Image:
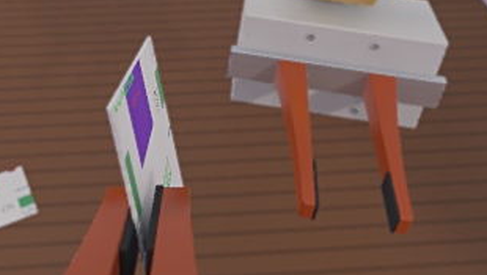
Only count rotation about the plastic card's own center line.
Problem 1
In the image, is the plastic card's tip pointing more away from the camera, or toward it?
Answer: away
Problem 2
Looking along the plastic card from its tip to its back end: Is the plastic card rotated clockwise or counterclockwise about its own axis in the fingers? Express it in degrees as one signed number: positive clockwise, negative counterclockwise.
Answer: 11
